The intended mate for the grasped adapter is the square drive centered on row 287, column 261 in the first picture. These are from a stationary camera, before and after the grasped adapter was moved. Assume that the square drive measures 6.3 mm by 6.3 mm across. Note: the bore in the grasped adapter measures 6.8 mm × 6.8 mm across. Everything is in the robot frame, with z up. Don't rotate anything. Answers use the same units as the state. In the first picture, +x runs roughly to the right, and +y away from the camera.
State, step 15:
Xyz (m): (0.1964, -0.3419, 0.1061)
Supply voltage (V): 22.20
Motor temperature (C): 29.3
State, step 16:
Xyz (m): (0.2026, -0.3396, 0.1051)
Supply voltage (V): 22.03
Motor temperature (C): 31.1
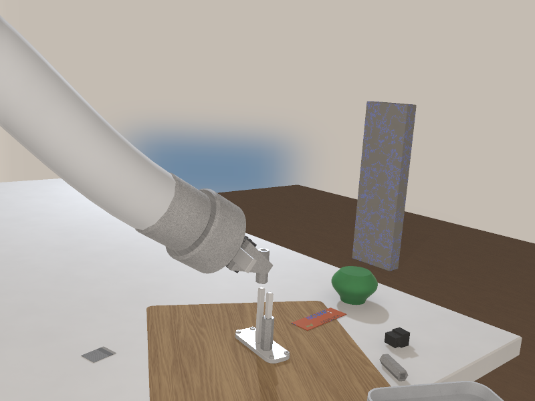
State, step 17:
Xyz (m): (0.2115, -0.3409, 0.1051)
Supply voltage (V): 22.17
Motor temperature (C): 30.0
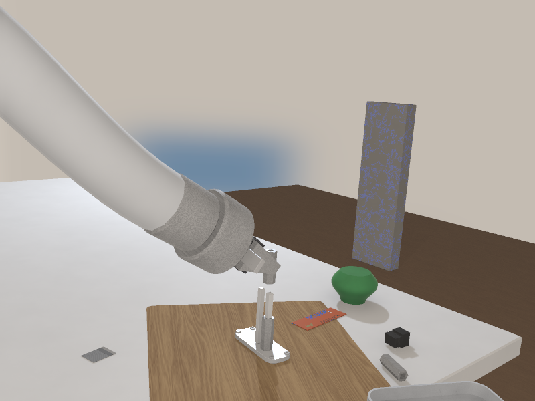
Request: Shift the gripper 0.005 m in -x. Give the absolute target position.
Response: (0.2065, -0.3409, 0.1051)
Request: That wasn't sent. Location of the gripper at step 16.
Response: (0.2026, -0.3396, 0.1051)
